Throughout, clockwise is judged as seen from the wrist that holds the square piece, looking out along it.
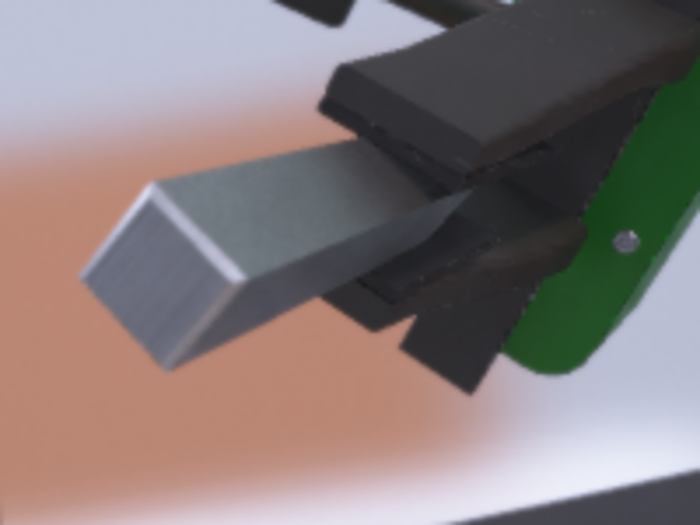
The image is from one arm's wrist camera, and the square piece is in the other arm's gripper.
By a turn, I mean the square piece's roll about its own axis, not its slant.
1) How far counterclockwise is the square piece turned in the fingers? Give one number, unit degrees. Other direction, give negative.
13
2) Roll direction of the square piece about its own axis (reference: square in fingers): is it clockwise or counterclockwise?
counterclockwise
